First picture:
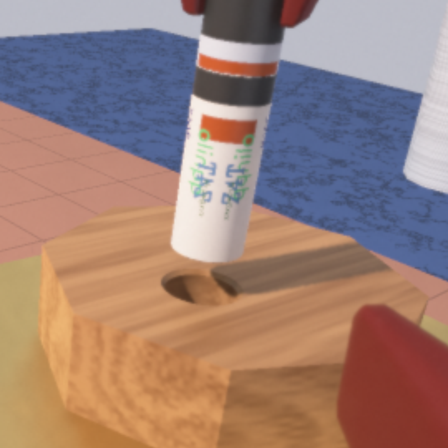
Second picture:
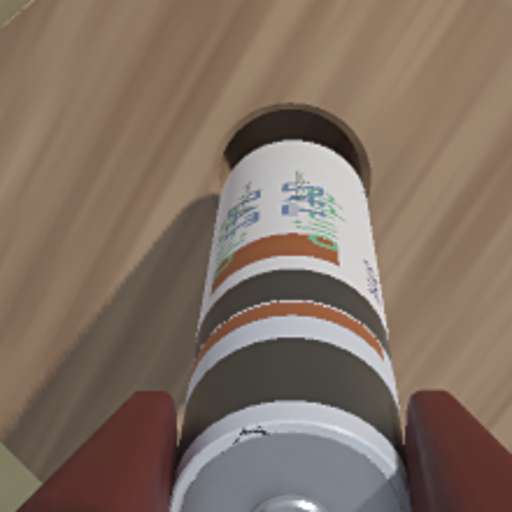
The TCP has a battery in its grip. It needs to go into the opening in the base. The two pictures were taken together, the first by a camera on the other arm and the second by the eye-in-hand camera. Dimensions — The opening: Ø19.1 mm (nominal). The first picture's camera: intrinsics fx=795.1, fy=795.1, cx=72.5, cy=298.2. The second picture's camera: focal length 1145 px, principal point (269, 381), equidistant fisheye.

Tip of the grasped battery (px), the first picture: (206, 248)
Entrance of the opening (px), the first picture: (201, 286)
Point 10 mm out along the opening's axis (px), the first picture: (207, 251)
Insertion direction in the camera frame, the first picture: [-0.07, 0.89, 0.46]
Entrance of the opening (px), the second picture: (290, 180)
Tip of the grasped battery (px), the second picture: (293, 209)
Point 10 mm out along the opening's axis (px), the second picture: (290, 207)
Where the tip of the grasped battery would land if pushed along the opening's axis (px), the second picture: (292, 180)
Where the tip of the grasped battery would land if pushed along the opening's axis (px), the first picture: (200, 286)

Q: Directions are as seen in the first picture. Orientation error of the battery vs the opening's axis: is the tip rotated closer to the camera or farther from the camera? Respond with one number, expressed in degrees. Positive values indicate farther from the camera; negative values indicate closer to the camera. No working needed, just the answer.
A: 0

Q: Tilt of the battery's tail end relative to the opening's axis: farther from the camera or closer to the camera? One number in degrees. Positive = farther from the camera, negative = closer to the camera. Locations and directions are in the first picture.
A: 0
